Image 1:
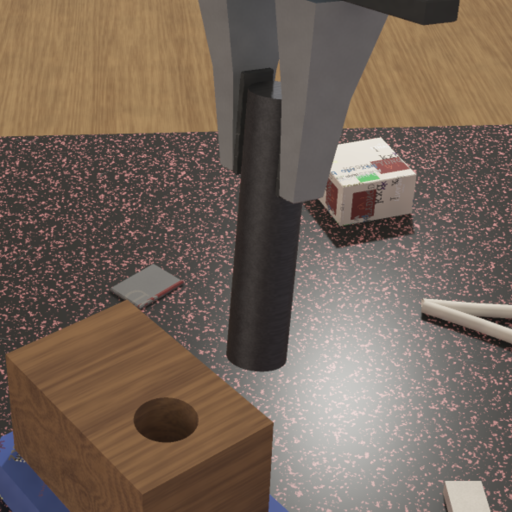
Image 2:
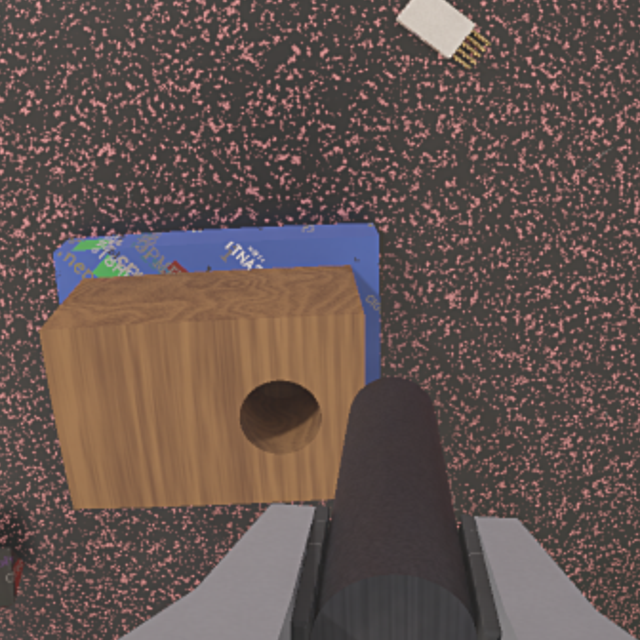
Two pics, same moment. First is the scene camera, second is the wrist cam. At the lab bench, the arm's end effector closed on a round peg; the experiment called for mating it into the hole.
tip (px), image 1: (256, 356)
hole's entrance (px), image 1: (165, 419)
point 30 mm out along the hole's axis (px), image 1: (165, 350)
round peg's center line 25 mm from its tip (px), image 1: (262, 284)
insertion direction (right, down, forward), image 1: [0.03, 0.85, 0.52]
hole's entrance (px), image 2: (280, 418)
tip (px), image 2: (392, 418)
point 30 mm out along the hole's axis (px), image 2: (279, 476)
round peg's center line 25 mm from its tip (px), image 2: (392, 458)
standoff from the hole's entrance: 36 mm
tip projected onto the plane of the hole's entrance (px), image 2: (375, 356)
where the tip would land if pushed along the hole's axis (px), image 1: (252, 441)
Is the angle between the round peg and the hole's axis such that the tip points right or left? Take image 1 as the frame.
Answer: left
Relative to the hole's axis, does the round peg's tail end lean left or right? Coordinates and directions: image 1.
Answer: right
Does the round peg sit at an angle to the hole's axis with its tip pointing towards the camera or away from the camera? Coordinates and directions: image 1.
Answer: towards
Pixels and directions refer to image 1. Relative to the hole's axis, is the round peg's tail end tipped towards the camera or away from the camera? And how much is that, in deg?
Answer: 11.3 deg away
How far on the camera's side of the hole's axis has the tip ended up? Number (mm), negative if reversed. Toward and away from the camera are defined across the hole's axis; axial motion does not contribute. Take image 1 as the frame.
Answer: 9
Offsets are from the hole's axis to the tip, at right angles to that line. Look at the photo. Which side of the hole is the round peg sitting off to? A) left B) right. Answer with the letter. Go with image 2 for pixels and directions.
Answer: B
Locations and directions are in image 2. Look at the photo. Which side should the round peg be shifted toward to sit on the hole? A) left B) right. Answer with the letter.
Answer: A
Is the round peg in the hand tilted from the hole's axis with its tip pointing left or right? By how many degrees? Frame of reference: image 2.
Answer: 6.2 deg right
